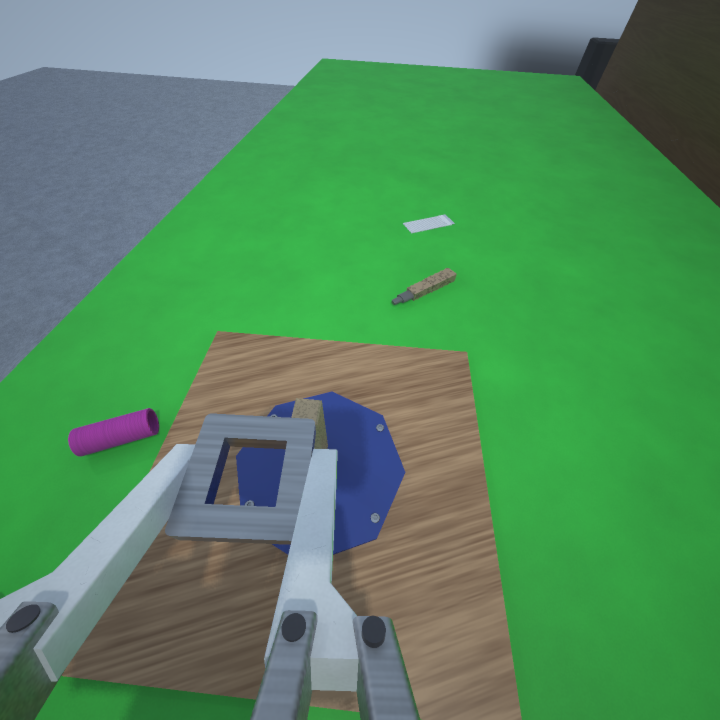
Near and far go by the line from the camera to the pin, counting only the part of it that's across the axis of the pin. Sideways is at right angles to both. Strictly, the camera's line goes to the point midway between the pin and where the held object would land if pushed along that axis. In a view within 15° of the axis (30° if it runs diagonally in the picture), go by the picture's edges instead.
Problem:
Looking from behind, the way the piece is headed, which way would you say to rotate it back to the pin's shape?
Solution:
Clockwise.
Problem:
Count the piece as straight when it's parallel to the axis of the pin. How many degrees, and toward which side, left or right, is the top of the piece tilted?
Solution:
2 degrees, right
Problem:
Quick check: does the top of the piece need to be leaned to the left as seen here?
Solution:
Yes.
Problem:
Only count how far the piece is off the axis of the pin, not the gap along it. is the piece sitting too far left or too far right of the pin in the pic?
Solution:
too far left
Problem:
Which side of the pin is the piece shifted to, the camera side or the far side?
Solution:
The camera side, 28.7 mm.
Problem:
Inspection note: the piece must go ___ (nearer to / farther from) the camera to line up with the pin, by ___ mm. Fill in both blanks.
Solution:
Farther from, 28.7 mm
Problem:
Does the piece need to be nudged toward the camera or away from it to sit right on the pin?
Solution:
Away from it
